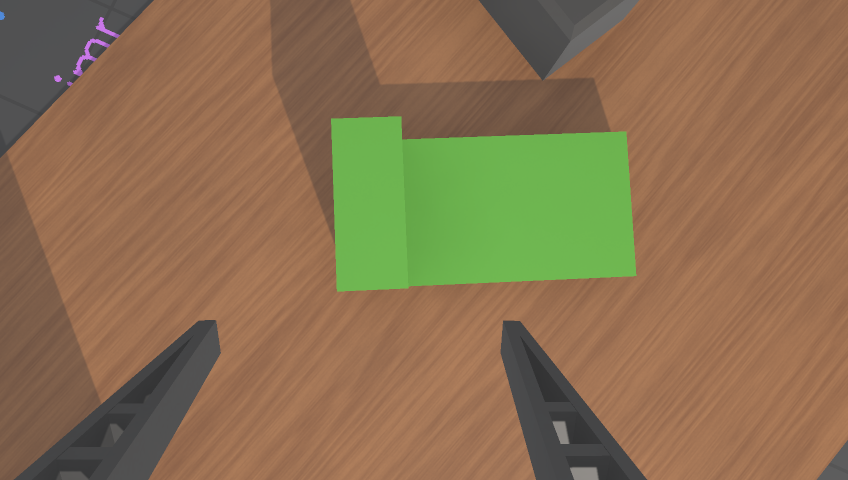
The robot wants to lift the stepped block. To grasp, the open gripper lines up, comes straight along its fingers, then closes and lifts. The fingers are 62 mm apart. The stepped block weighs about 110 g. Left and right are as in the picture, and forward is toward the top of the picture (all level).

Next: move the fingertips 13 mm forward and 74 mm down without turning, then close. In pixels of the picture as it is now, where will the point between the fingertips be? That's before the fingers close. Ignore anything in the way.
(378, 277)

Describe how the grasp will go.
It's held firmly, and lifts cleanly.

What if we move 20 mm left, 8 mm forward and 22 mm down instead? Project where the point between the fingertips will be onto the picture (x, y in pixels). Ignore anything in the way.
(292, 297)

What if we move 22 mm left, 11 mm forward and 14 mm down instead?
(276, 286)

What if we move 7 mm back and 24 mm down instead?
(368, 353)

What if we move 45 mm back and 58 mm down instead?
(375, 455)
